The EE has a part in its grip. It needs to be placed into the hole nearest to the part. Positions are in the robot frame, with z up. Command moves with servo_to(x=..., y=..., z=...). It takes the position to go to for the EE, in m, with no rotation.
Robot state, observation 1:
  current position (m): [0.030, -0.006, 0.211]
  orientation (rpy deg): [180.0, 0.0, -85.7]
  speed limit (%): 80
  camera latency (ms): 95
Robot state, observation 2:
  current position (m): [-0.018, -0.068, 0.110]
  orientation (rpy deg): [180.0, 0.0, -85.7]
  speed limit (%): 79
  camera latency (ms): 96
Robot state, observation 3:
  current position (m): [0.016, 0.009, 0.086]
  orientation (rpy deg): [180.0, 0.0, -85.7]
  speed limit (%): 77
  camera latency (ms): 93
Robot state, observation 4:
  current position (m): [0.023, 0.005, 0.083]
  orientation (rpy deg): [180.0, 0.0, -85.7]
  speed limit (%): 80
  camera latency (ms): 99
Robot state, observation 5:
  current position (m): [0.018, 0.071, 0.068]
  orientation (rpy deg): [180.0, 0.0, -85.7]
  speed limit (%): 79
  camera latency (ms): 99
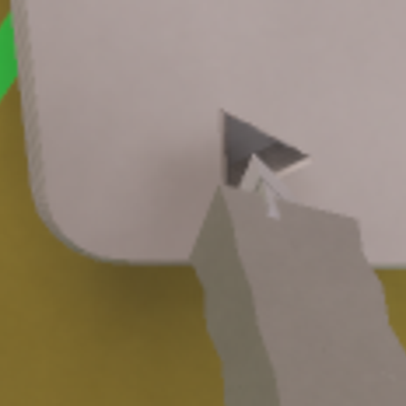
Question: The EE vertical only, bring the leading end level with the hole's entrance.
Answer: servo_to(x=0.018, y=0.071, z=0.057)

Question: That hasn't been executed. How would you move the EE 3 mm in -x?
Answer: servo_to(x=0.015, y=0.071, z=0.068)

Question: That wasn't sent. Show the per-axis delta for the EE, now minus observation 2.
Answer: [0.036, 0.139, -0.042]

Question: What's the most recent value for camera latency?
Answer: 99 ms
